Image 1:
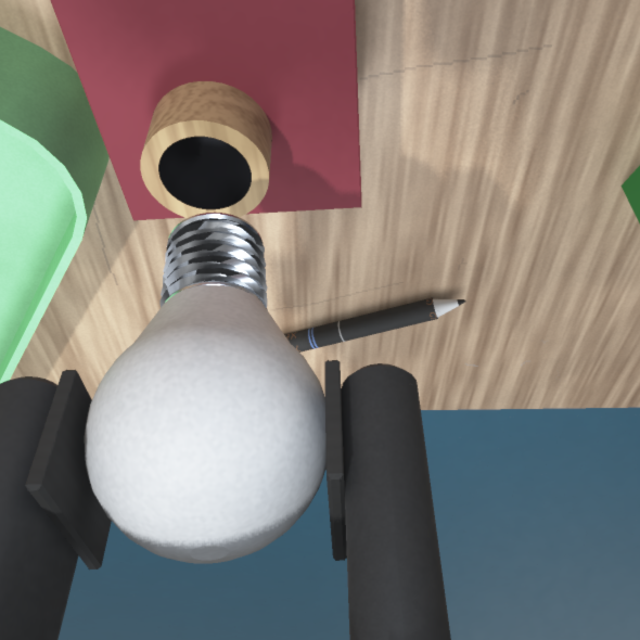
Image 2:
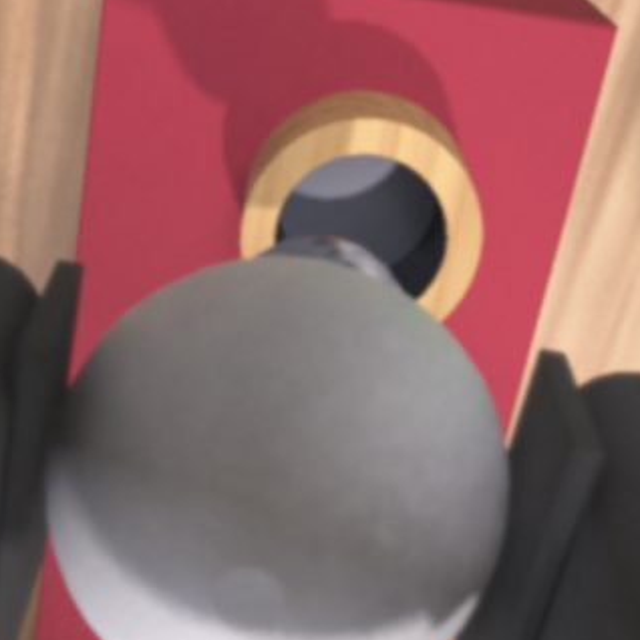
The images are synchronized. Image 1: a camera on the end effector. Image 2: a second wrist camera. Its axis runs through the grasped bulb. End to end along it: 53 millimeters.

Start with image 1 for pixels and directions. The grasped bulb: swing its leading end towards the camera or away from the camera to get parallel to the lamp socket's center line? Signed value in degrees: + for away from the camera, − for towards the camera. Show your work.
If it were straight, the grasped bulb would be seen about 45° from end-on
It's seen about 44° from end-on
Its tail end leans 45 - 44 = 1° towards the camera, so its leading end points away from the camera
=> -1
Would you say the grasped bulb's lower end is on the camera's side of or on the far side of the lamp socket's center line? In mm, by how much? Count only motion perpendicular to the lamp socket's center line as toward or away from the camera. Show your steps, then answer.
Image 1: leading end at (216, 246), lamp socket at (205, 174)
Image 2: leading end at (315, 320), lamp socket at (360, 240)
Let g be the gap along the axis, d the offset away from image 1's camera, and s the offset to the right in image 1
s ≈ 3.9 mm
In image 1 it looks 11.7 mm out along the axis: 0.63 g + 0.78 d - 0.02 s = 11.7
In image 2 it looks 6.7 mm out along the axis: 0.29 g - 0.79 d - 0.55 s = 6.7
Solving: g = 22.4 mm, d = -3.0 mm
=> camera's side, 3.0 mm
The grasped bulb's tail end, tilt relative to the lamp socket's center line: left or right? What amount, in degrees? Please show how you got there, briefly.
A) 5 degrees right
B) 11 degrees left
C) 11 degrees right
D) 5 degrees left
Leading end at (216, 246)
50 mm back along its center line: (209, 529)
If it were straight, that would be at (175, 532)
The difference has a component of 33.0 px right
At about 8.31 px/mm, that's 33.0 / 8.31 = 4.0 mm
Its tail end leans asin(4.0 / 50) = 5° that way, so its leading end points left
=> A
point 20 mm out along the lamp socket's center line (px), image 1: (193, 245)
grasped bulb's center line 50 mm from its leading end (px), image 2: (253, 578)
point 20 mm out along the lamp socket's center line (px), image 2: (367, 303)
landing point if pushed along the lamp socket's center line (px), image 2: (314, 249)
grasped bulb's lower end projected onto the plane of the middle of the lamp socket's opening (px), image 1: (227, 166)
